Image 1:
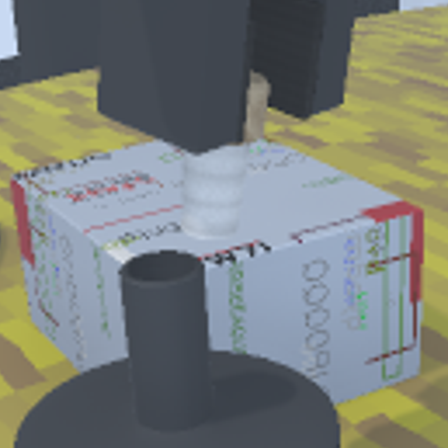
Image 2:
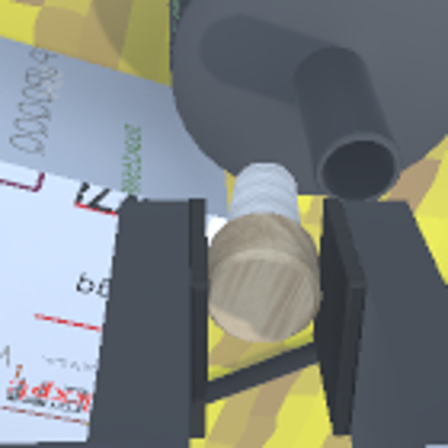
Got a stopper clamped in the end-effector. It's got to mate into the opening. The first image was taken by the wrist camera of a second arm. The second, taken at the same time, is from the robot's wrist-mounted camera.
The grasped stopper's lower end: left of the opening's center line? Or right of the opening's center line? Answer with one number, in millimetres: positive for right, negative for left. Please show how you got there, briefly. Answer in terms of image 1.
Tip at (208, 230), opening at (161, 266)
Gap along the axis ≈ 0.9 mm
Pushed straight in, it lands at (209, 234)
Its miss has a component of 50.4 px right
Scale that way ≈ 5.49 px/mm
Offset = 50.4 / 5.49 = 9.2 mm
So: 9.2
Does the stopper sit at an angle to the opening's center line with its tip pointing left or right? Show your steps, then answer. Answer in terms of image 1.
Tip at (208, 230)
10 mm back along its center line: (213, 179)
If it were straight, that would be at (205, 180)
The difference has a component of 8.2 px right
At about 5.44 px/mm, that's 8.2 / 5.44 = 1.5 mm
Its tail end leans asin(1.5 / 10) = 9° that way, so its tip points left
So: Left
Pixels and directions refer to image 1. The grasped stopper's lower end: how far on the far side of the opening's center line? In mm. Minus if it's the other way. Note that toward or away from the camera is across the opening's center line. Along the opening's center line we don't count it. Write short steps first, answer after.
Image 1: tip at (208, 230), opening at (161, 266)
Image 2: tip at (265, 189), opening at (358, 171)
Let g be the gap along the axis, d the offset away from image 1's camera, and s the offset to the right in image 1
s ≈ 9.2 mm
In image 1 it looks 6.0 mm out along the axis: 0.92 g + 0.4 d - 0.01 s = 6.0
In image 2 it looks -15.9 mm across the axis (right is positive): -0.91 d - 0.42 s = -15.9
Solving: g = 0.9 mm, d = 13.2 mm
So: 13.2
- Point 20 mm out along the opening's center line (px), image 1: (151, 159)
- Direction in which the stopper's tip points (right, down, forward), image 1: [-0.08, 0.86, 0.51]
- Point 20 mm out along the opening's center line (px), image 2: (383, 249)
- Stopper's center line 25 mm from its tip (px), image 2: (262, 280)
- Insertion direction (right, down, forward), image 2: [-0.08, -0.59, 0.81]
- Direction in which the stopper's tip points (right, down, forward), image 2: [0.03, -0.50, 0.86]
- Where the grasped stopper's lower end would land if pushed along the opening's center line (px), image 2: (264, 186)
